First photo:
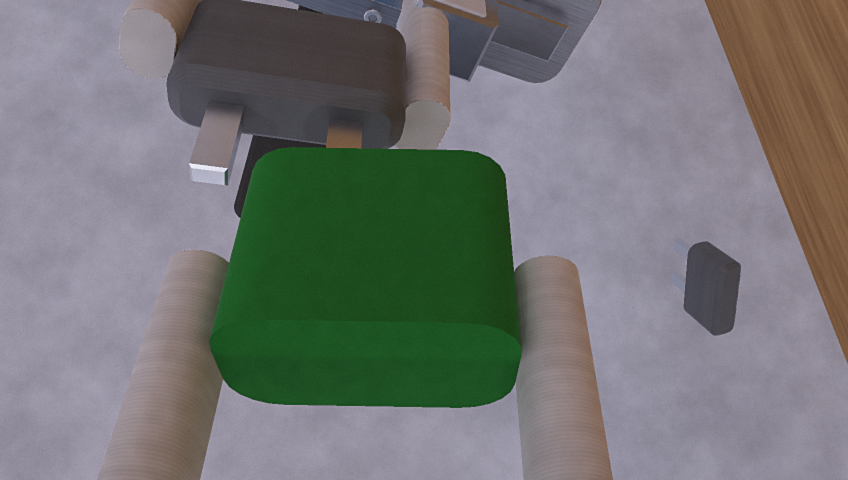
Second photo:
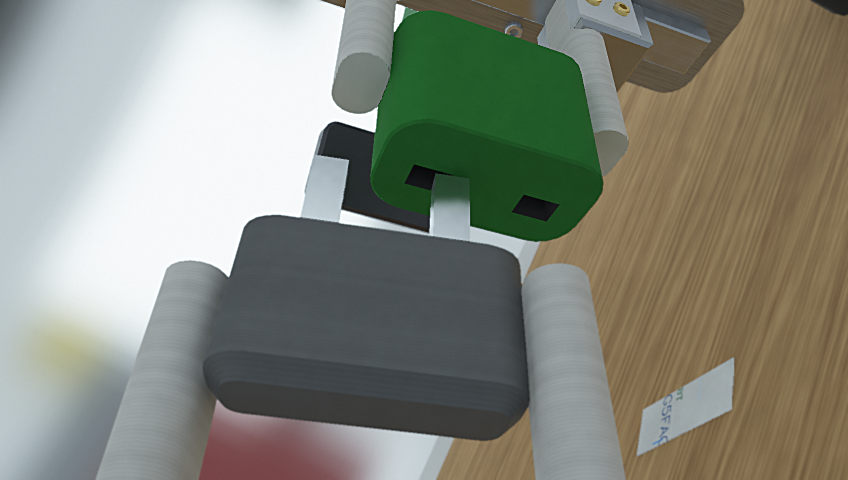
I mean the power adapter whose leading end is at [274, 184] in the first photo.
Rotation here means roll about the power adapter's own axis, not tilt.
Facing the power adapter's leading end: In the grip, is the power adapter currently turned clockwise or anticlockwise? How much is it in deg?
10° anticlockwise
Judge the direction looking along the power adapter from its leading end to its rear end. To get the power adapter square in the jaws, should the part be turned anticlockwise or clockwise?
Clockwise
